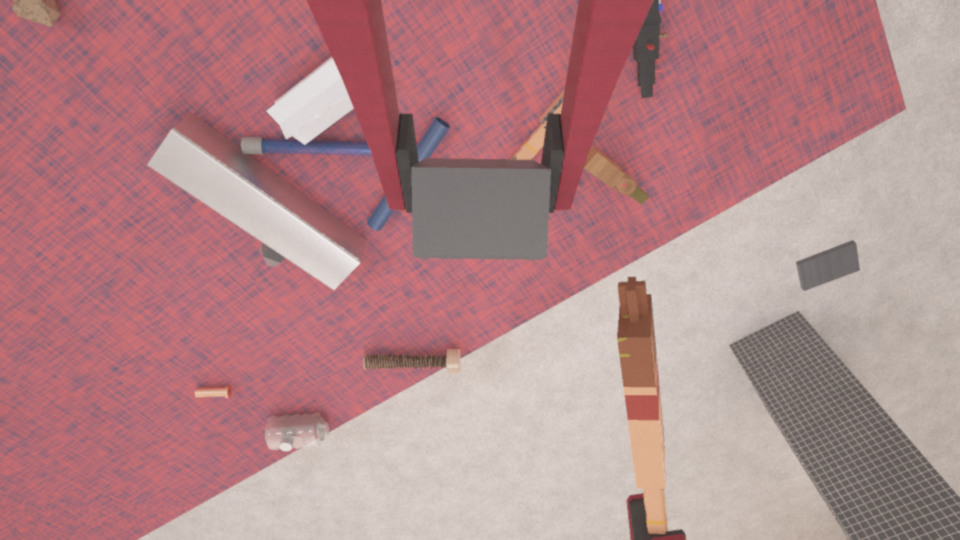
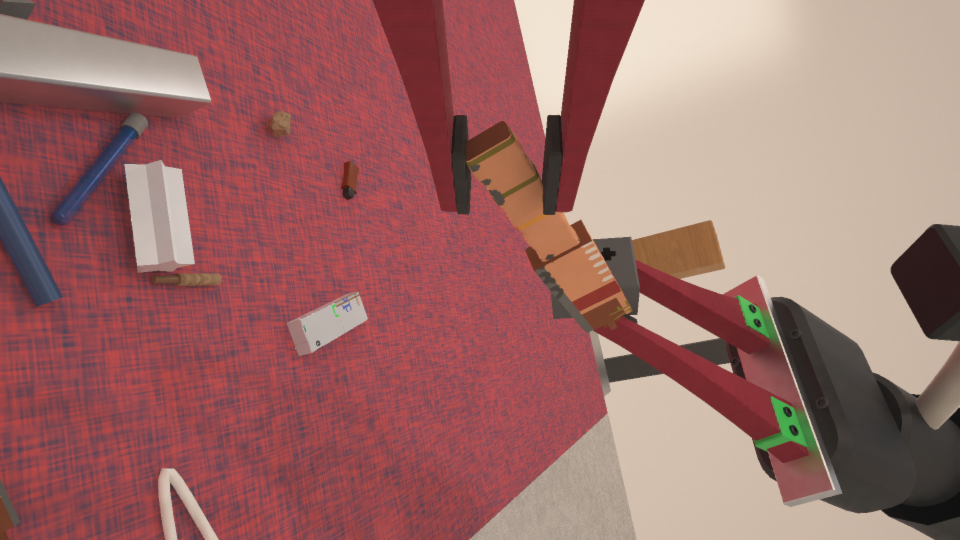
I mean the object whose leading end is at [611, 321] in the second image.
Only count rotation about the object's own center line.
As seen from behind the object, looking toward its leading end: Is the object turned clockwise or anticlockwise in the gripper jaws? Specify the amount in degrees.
anticlockwise, 20°
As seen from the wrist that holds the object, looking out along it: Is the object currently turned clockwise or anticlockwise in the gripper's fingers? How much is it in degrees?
anticlockwise, 20°
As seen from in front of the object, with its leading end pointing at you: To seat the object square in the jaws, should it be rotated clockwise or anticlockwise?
anticlockwise
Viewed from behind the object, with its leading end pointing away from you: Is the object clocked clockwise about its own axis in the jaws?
no
